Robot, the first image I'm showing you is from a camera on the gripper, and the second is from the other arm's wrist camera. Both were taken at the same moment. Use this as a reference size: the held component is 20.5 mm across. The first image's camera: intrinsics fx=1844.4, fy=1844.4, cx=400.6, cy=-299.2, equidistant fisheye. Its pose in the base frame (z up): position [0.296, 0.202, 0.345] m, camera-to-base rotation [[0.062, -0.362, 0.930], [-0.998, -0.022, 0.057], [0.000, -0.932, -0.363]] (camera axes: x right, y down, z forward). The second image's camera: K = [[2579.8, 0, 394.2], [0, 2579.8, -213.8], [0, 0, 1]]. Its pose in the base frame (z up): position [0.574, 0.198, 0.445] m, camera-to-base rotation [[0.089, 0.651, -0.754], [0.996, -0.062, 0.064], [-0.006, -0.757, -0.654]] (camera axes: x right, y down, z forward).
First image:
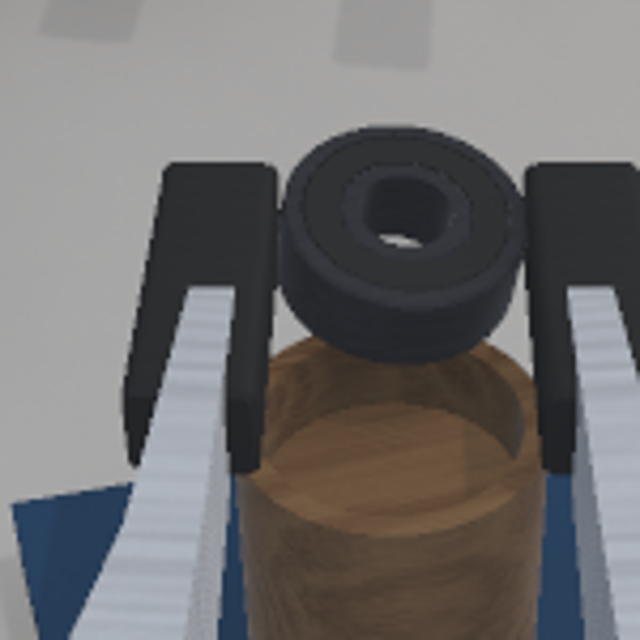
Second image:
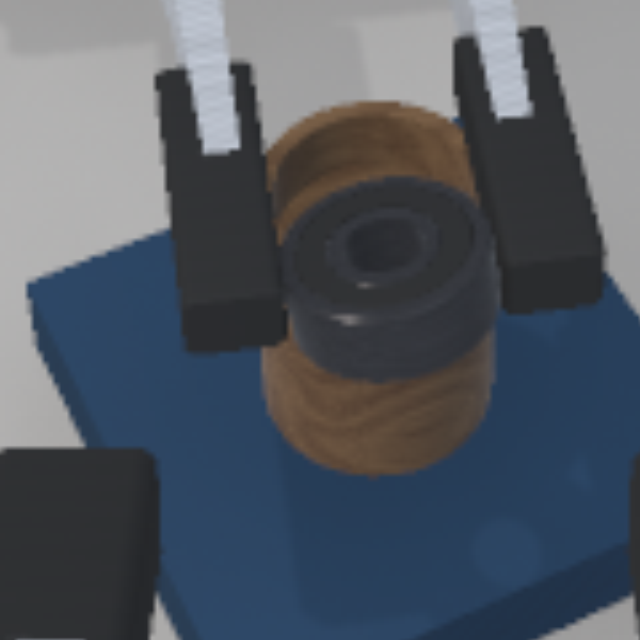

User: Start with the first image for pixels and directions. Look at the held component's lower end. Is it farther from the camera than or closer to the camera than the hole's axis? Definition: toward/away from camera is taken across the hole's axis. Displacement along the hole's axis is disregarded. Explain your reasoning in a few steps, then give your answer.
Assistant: The first image: lower end at (395, 270), hole at (391, 421)
The second image: lower end at (396, 306), hole at (374, 192)
Let g be the gap along the axis, d the offset away from the first image's camera, and s the offset to the right in the first image
s ≈ 0.4 mm
In the first image it looks 13.1 mm out along the axis: 0.72 g + 0.69 d = 13.1
In the second image it looks -10.8 mm out along the axis: 0.65 g - 0.76 d - 0.1 s = -10.8
Solving: g = 2.5 mm, d = 16.3 mm
Answer: Farther

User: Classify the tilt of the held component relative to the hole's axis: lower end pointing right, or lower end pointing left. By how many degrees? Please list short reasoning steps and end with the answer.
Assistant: Lower end at (395, 270)
10 mm back along its center line: (409, 193)
If it were straight, that would be at (395, 177)
The difference has a component of 14.6 px right
At about 12.22 px/mm, that's 14.6 / 12.22 = 1.2 mm
Its upper end leans asin(1.2 / 10) = 7° that way, so its lower end points left
Answer: Left, 7°

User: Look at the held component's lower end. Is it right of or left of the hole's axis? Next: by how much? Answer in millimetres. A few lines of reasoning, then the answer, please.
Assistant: Lower end at (395, 270), hole at (391, 421)
Gap along the axis ≈ 2.4 mm
Pushed straight in, it lands at (395, 292)
Its miss has a component of 4.6 px right
Scale that way ≈ 12.17 px/mm
Offset = 4.6 / 12.17 = 0.4 mm
Answer: Right, 0.4 mm

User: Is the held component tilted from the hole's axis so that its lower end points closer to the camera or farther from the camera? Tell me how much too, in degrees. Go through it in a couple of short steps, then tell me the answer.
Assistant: If it were straight, the held component would be seen about 51° from end-on
It's seen about 41° from end-on
Its upper end leans 51 - 41 = 10° closer to the camera, so its lower end points farther from the camera
Answer: Farther, 10°

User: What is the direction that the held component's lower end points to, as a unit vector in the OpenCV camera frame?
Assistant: [-0.12, 0.84, 0.53]

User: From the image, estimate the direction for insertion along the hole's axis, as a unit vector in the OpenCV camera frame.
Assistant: [0.00, 0.93, 0.36]

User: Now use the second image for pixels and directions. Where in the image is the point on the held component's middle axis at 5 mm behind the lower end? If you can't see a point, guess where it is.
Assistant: (387, 267)

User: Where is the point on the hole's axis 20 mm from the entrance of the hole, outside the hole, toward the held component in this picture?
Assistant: (372, 57)

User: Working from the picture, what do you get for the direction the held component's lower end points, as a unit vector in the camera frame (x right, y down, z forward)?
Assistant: [0.15, 0.85, 0.51]

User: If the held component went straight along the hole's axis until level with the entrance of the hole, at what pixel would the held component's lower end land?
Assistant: (396, 321)
